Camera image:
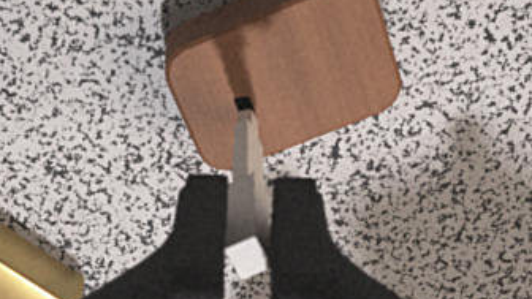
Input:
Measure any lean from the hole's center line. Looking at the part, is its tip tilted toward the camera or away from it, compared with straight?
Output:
away
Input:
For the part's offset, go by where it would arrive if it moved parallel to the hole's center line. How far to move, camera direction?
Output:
3.0 mm toward the camera.
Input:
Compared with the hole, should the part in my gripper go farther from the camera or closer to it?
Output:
It should go closer to the camera.
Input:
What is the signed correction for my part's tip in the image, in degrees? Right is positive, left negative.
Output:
-4.9°
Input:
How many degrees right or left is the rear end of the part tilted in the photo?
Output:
4.9° left.
